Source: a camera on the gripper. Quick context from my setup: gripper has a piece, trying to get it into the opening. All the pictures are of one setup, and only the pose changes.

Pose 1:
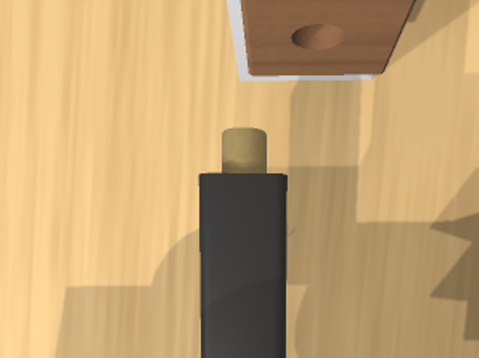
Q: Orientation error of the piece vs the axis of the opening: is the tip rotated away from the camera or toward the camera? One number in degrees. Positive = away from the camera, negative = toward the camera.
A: -3.0
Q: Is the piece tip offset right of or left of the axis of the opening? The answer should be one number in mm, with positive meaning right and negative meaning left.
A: -9
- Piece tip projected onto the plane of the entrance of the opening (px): (243, 50)

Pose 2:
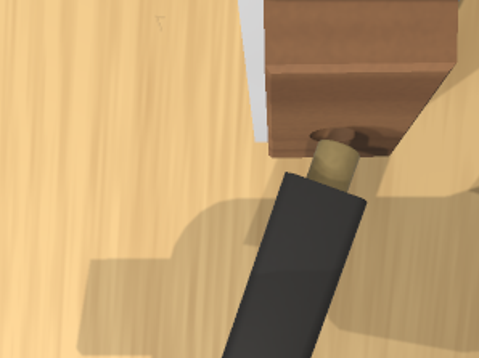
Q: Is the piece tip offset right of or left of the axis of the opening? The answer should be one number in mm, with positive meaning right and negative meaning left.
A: +1
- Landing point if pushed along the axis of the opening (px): (339, 126)

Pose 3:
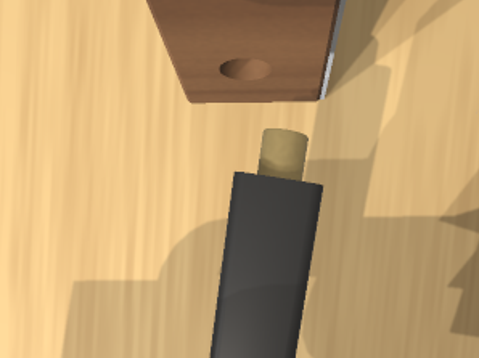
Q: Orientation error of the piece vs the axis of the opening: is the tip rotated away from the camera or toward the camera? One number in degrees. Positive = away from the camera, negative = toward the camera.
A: -7.0
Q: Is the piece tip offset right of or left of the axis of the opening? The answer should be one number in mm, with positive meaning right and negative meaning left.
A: +5
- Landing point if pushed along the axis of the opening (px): (285, 68)

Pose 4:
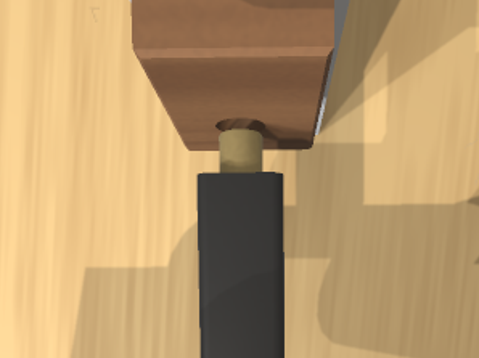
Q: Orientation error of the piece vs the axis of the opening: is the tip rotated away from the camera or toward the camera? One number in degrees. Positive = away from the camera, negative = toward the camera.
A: 0.0
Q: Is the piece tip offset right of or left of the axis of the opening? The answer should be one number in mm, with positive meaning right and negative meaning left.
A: 0
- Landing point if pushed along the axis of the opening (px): (240, 126)

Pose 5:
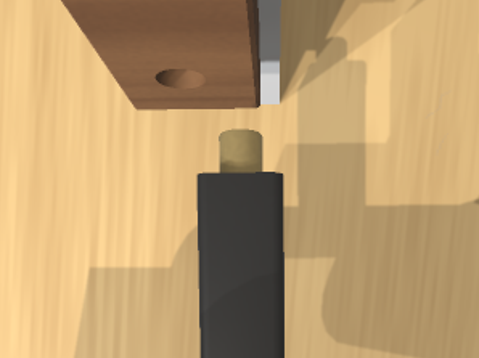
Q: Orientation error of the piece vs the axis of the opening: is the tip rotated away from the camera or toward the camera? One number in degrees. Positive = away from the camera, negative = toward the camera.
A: 0.0
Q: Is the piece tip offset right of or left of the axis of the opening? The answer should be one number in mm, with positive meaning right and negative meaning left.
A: +7
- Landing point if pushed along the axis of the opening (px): (240, 76)

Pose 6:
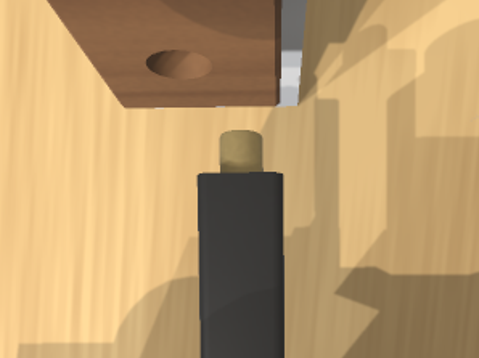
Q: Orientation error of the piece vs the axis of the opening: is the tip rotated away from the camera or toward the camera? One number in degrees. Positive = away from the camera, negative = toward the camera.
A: 0.0
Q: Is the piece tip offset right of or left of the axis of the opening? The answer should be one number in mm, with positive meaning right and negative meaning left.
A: +6
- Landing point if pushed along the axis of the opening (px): (241, 128)
